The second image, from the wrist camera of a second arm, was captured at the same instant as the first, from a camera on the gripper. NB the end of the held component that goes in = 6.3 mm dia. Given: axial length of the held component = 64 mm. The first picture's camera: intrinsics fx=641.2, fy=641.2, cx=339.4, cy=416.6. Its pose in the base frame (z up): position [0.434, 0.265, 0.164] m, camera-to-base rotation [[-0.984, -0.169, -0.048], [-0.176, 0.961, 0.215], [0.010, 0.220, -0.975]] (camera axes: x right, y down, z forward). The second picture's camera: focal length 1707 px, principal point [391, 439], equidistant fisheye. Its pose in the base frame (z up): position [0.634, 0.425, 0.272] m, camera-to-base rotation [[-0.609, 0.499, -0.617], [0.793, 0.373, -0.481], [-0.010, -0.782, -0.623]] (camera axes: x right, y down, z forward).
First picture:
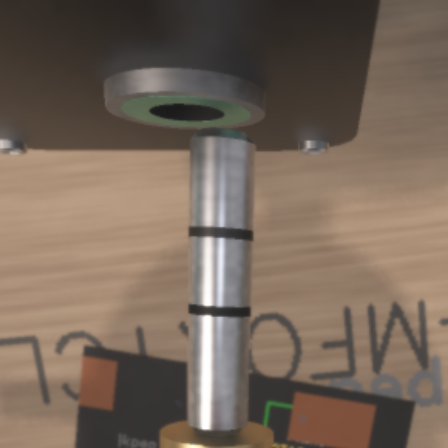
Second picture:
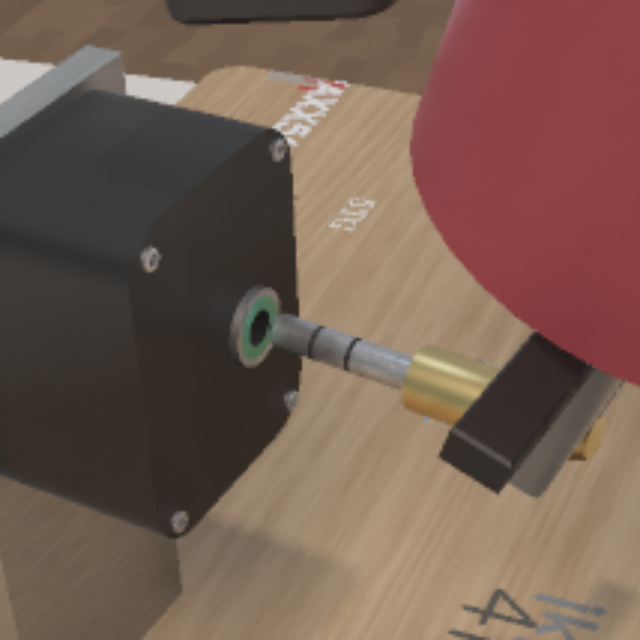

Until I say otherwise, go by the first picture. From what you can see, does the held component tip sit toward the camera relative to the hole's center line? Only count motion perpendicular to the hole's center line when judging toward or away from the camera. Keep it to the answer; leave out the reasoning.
no

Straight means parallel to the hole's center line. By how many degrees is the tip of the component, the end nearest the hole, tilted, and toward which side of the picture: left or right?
3° to the right

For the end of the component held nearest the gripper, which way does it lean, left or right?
left

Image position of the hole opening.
[187, 112]

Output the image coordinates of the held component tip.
[223, 132]

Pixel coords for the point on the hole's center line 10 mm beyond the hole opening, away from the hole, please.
[192, 223]

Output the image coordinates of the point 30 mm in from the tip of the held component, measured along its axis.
[217, 431]

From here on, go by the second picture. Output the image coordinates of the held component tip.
[275, 328]

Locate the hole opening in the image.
[259, 327]

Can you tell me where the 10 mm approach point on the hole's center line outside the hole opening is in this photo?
[307, 342]

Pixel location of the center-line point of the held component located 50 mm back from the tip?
[522, 413]

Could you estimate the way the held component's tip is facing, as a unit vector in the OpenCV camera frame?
[-0.86, -0.31, 0.41]

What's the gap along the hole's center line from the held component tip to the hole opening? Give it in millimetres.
1 mm

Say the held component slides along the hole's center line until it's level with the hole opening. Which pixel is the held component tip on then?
[268, 326]

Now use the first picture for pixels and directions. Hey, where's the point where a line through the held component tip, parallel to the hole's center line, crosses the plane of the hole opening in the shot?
[222, 116]

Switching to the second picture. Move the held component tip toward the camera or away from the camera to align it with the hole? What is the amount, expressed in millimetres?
toward, 3 mm

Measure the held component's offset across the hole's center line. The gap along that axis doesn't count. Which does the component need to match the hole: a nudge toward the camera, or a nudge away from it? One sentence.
It needs a nudge toward the camera.
